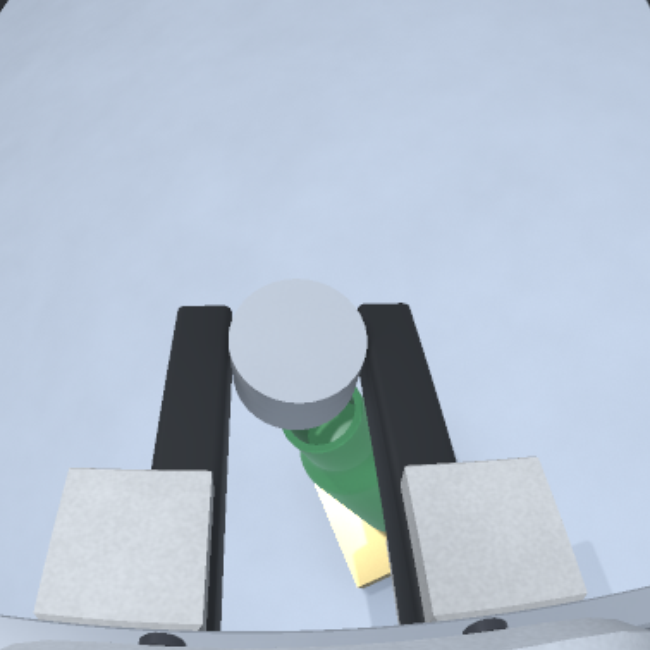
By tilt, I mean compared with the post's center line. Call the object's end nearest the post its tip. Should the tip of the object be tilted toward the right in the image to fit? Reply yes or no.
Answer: yes
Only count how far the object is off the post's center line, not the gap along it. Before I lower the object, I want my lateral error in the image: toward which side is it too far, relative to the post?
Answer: The right.
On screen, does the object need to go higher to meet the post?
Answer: No
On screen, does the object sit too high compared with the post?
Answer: Yes
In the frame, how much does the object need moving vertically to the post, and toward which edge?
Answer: 1.0 mm, toward the bottom edge
